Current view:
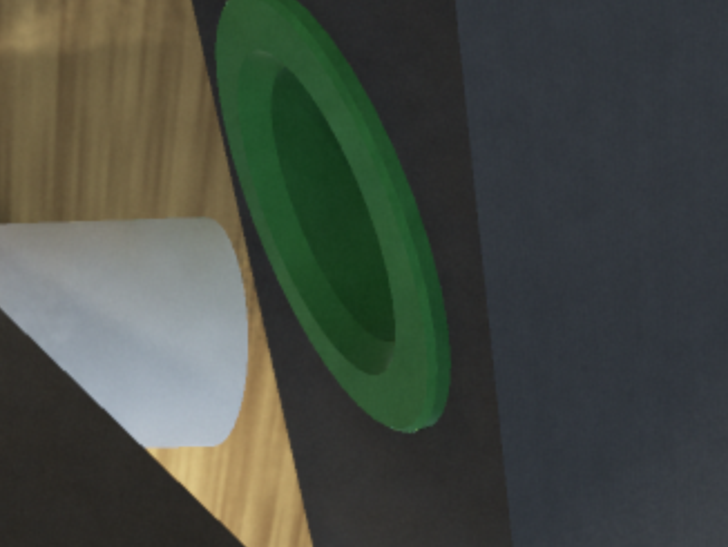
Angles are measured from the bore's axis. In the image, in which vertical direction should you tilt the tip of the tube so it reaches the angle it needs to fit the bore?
Up
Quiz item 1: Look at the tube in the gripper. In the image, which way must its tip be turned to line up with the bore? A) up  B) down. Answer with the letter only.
A
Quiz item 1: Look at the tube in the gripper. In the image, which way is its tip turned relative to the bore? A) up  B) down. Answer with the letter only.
B
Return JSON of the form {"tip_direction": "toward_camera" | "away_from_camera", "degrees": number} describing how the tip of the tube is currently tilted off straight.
{"tip_direction": "away_from_camera", "degrees": 9}
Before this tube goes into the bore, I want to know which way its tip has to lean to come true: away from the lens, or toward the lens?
Toward the lens
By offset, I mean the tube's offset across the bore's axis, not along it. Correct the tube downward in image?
No
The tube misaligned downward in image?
Yes
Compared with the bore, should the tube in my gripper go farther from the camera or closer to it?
It should go closer to the camera.
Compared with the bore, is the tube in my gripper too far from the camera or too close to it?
It's too far from the camera.
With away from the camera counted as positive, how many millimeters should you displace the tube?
-2.4 mm
